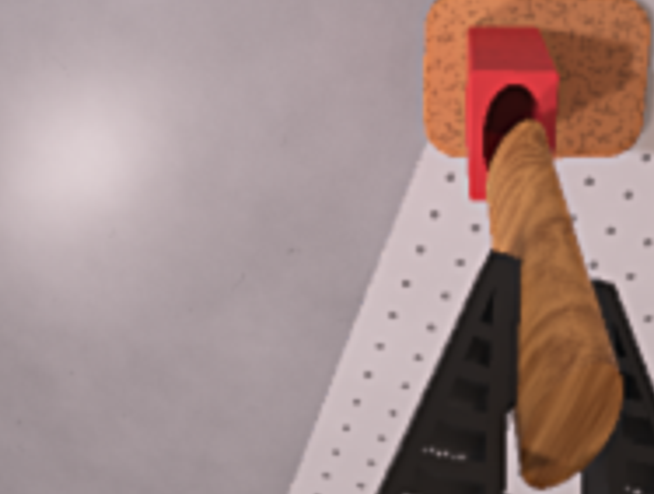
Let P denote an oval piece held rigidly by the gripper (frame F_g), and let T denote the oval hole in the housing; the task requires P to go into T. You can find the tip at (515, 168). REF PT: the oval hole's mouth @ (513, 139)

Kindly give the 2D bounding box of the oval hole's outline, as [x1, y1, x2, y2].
[482, 84, 543, 191]
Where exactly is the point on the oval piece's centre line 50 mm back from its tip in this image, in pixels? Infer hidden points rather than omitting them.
(537, 275)
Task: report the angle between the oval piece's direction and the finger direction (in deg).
17°
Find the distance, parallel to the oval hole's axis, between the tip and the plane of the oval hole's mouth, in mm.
12 mm
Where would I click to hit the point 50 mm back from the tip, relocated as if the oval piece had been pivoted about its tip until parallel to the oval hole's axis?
(536, 273)
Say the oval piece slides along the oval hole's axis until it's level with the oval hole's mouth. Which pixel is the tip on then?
(512, 149)
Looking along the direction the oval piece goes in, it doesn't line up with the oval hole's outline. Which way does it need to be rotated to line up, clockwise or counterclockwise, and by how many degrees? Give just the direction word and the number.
counterclockwise 19
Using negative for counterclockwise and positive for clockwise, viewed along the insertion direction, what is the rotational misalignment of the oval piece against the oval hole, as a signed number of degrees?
+19°
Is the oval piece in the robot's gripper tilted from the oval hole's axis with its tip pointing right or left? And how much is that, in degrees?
0°
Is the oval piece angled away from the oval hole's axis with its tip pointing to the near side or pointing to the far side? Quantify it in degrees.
near side, 1°
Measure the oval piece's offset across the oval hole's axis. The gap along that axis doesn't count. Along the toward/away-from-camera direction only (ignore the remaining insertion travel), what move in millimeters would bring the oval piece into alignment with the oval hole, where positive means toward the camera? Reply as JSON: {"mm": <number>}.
{"mm": 3}
